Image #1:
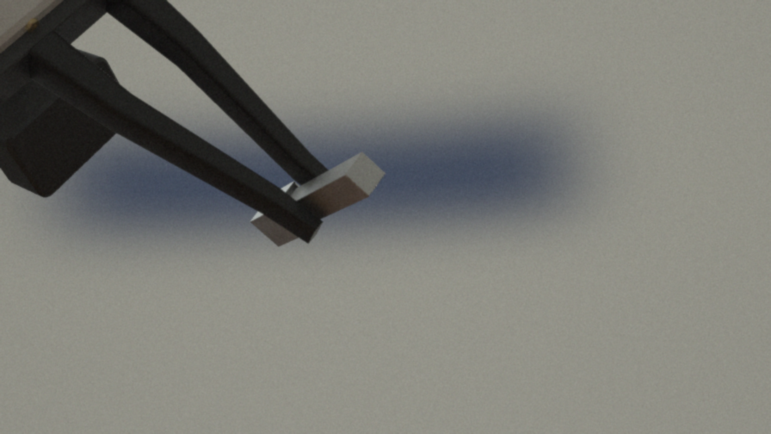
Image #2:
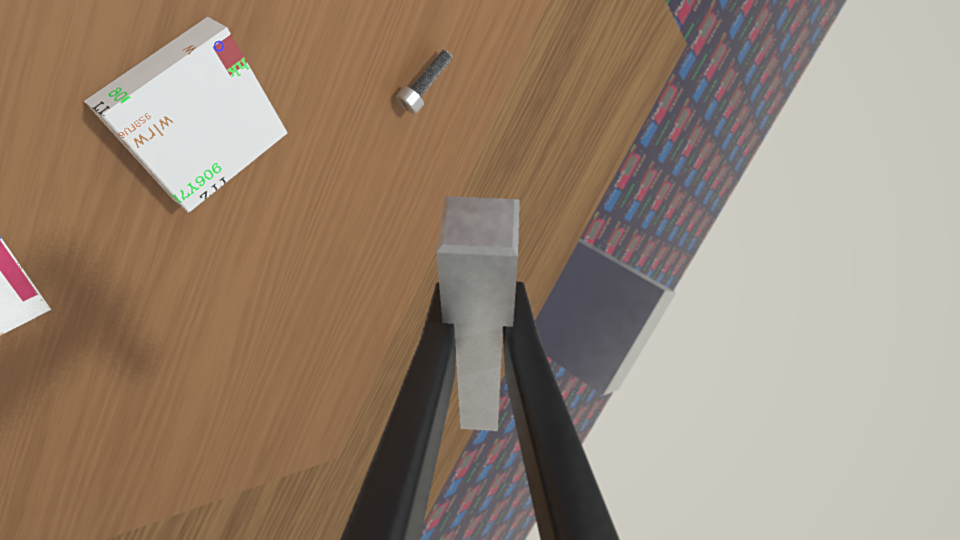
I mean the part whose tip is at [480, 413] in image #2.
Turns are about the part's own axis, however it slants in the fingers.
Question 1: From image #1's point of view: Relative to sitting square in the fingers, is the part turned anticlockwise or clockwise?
Anticlockwise

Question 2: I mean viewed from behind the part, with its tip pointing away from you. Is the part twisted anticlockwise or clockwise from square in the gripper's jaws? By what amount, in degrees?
4° clockwise

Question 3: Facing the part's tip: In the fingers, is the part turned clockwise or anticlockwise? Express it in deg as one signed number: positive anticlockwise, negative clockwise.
4
